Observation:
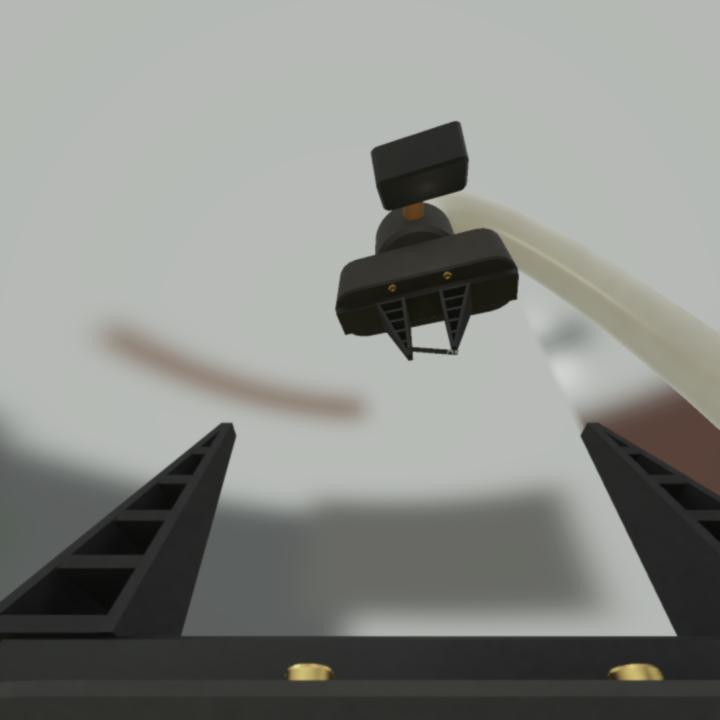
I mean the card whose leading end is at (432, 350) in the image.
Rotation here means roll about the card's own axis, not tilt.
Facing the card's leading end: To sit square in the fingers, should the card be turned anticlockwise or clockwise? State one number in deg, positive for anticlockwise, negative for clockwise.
+15
